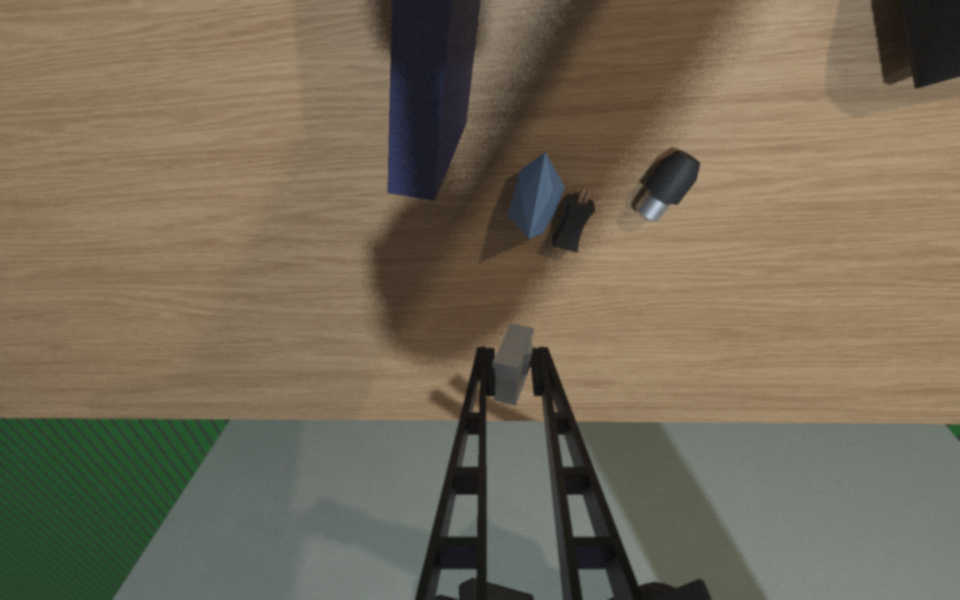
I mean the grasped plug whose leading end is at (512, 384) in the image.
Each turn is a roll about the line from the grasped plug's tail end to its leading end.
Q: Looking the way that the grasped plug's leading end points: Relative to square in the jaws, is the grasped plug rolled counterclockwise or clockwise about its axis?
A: Clockwise

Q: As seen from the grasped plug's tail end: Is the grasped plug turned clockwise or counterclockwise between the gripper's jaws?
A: Clockwise

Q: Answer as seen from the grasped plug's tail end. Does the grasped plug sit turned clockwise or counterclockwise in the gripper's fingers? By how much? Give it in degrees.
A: Clockwise, 19°
